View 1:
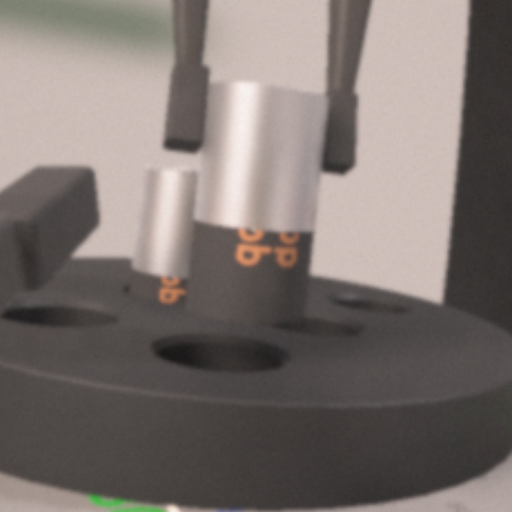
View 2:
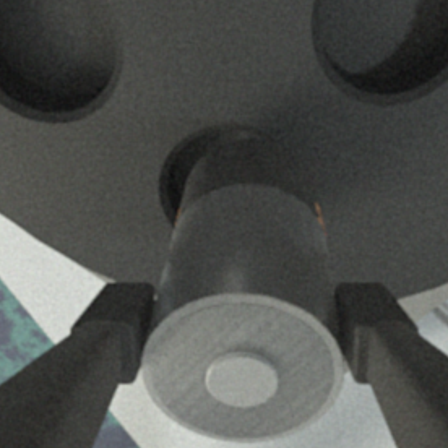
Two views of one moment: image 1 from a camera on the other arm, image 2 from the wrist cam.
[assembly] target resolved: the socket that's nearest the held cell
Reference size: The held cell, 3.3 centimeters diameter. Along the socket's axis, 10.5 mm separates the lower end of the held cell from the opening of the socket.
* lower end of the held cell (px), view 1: (245, 311)
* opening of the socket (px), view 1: (221, 351)
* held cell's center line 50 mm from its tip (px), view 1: (265, 130)
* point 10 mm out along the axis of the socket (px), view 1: (226, 314)
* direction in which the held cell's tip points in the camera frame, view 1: [-0.11, 0.99, 0.01]
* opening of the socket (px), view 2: (230, 193)
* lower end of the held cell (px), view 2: (251, 202)
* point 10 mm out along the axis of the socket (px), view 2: (228, 212)
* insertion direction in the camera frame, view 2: [0.00, -0.59, 0.81]
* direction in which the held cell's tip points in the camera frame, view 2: [0.02, -0.59, 0.81]
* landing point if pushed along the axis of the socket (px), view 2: (252, 183)
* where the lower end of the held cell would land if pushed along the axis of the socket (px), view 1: (240, 349)

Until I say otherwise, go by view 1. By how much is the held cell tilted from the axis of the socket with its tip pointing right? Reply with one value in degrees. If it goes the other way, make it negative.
1

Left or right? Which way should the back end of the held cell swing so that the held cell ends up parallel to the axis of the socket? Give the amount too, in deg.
right, 1 deg

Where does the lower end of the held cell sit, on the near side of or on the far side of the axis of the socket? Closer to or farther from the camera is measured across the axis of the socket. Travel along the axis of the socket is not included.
far side

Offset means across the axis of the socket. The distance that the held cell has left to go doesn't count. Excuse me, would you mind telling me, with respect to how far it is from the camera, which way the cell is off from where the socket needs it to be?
Too far from the camera

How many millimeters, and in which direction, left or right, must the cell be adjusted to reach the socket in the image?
5 mm, left
